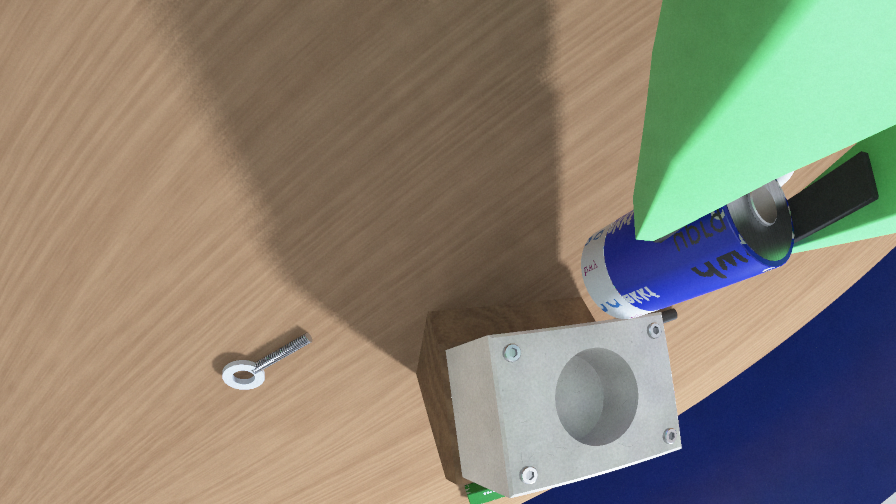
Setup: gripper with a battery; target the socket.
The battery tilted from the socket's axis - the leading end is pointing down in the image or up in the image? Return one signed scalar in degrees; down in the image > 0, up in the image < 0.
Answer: 1

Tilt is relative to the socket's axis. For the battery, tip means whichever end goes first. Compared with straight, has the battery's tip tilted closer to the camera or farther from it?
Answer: Closer to the camera.

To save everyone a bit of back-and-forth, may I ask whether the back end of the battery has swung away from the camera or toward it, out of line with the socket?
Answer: Away

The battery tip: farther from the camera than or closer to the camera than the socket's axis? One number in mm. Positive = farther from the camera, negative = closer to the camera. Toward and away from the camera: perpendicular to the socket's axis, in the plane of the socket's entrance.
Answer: 8.2

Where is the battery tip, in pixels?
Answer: [619, 273]

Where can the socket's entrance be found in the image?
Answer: [598, 396]

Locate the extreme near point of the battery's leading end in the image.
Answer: [582, 279]

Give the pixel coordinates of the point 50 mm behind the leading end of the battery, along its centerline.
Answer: [760, 205]

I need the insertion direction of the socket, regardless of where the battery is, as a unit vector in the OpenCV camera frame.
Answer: [-0.27, 0.28, 0.92]

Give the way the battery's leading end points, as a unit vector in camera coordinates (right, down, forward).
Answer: [-0.33, 0.30, 0.90]

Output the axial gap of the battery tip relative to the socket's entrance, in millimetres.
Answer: 11.4 mm

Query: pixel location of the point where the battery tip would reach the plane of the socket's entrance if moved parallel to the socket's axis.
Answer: [597, 282]

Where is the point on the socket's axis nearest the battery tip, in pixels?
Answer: [621, 395]
